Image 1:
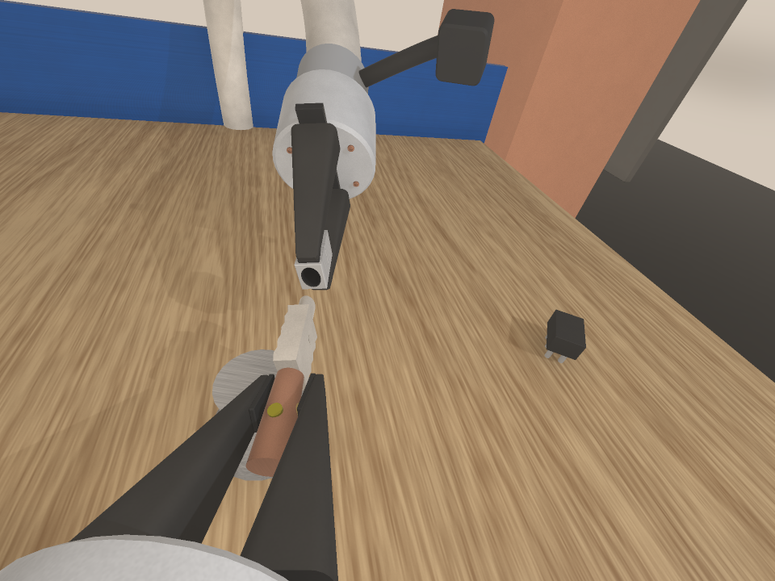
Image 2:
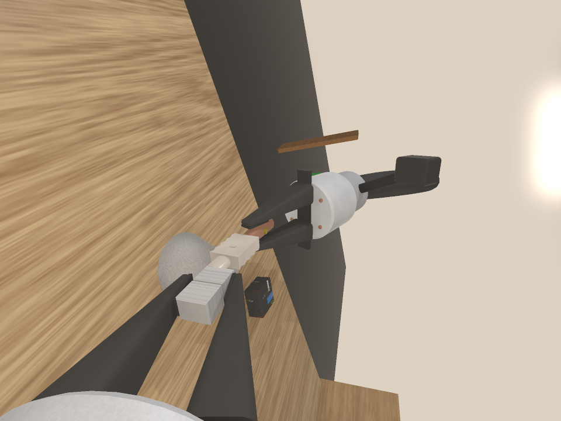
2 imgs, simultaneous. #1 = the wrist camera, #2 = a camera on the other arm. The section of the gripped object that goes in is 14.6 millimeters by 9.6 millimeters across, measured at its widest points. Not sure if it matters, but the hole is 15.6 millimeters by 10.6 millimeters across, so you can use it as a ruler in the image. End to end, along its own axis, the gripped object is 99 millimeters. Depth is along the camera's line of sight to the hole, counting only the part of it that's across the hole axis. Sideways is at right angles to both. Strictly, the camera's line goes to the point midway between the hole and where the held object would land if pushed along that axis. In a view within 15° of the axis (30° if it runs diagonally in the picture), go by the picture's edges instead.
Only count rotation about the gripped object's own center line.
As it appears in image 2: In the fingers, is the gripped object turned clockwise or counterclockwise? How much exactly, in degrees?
0.1° clockwise
